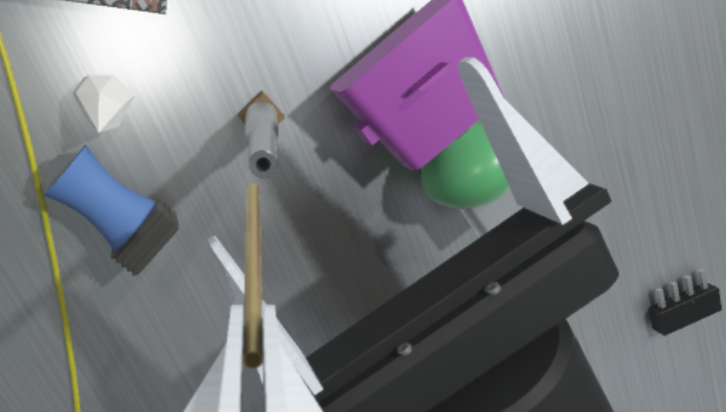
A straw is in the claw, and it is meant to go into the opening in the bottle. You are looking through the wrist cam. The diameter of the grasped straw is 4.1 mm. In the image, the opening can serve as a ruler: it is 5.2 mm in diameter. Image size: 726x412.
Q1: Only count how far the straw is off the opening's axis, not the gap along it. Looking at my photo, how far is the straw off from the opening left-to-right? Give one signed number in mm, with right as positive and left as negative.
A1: -3.5 mm
